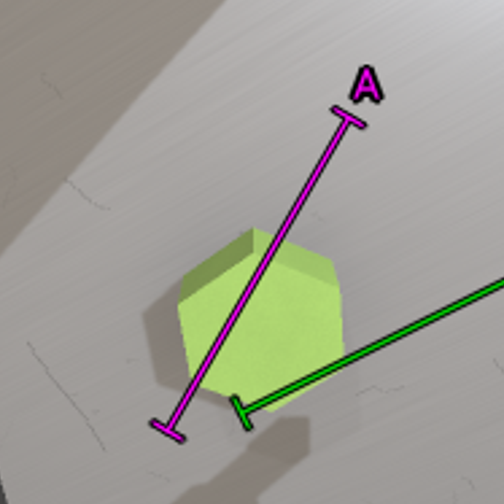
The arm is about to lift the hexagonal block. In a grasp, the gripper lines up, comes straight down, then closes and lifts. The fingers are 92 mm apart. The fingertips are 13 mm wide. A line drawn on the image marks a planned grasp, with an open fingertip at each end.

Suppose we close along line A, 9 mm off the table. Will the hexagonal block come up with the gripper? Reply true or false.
true
